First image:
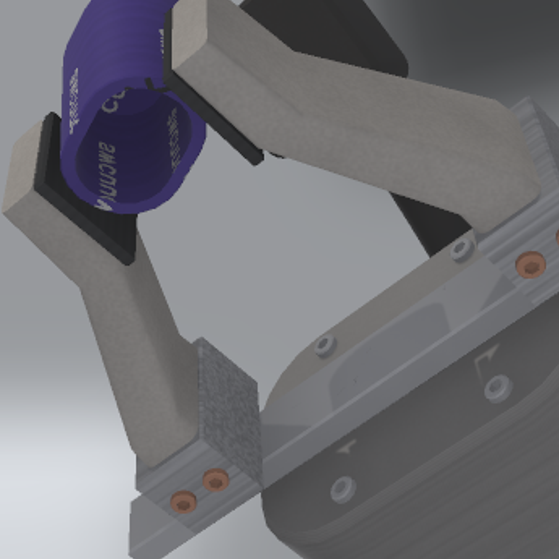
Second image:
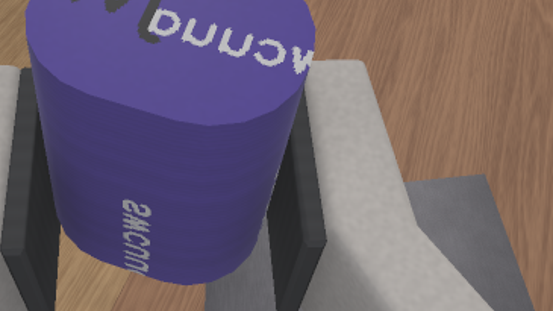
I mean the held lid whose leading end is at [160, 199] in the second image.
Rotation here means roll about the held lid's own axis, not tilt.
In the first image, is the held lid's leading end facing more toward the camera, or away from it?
Toward
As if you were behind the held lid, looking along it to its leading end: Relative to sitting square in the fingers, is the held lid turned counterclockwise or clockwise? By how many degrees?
20° clockwise
